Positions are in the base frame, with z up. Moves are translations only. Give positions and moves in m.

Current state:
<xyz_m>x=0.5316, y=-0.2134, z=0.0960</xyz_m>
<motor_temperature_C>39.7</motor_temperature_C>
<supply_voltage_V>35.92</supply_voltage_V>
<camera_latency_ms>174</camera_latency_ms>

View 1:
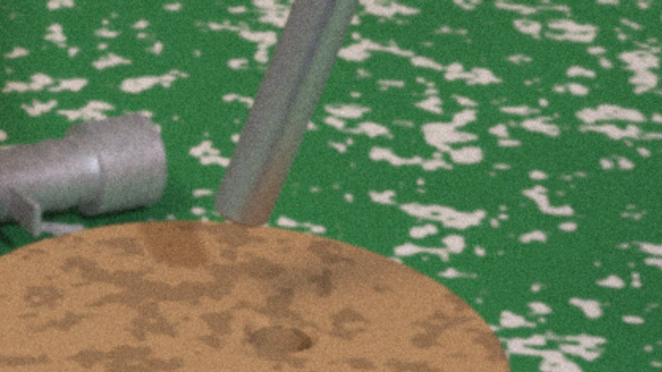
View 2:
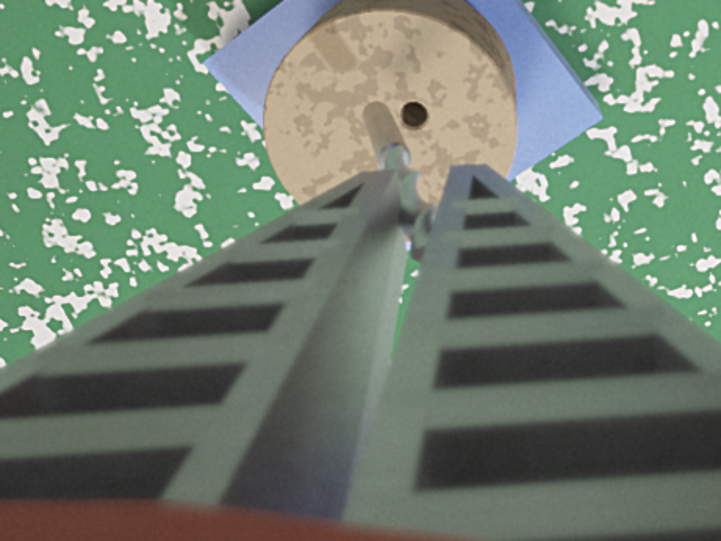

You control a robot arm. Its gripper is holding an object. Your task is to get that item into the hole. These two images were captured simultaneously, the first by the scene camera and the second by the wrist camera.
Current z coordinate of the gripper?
0.0960
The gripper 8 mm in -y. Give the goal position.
x=0.5316, y=-0.2214, z=0.0960
